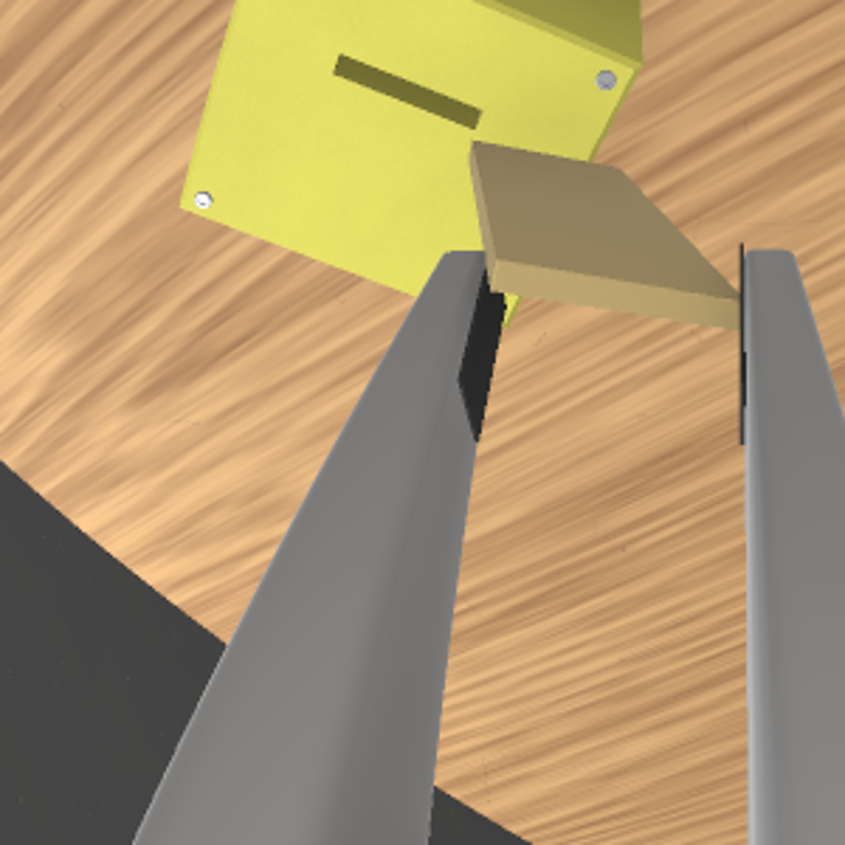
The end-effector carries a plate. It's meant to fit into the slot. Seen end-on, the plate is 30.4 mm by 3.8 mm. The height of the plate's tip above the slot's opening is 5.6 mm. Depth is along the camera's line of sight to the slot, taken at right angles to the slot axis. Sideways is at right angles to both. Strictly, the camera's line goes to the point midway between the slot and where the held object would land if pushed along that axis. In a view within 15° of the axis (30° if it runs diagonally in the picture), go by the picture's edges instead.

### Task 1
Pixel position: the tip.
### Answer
[544, 162]

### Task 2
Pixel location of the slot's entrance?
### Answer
[407, 92]

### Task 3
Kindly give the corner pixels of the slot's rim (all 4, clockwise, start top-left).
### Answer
[339, 53], [483, 110], [475, 130], [332, 74]

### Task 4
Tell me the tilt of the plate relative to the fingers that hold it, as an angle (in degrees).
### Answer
30.0°

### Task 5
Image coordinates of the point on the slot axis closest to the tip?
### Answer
[402, 103]

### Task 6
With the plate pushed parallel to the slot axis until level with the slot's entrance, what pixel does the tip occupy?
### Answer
[546, 150]

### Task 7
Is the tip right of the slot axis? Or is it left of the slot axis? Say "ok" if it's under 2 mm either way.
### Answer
Right

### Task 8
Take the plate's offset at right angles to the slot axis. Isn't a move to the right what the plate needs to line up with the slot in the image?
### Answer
No

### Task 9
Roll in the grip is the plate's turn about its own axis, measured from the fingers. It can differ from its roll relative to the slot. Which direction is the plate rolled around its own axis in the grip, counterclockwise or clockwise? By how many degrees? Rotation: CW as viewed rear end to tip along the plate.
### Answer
Clockwise, 14.3°

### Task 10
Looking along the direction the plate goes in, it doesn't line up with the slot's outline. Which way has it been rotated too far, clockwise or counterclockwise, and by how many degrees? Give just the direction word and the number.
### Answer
counterclockwise 10.9

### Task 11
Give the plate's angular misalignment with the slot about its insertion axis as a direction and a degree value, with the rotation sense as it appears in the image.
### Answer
anticlockwise 10.9 deg

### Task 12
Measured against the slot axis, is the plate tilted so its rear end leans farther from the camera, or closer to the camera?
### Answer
Closer

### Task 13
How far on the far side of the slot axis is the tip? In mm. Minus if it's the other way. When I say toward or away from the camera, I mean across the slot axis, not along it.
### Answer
+5

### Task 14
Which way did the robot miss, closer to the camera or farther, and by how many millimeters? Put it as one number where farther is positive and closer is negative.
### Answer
+5 mm
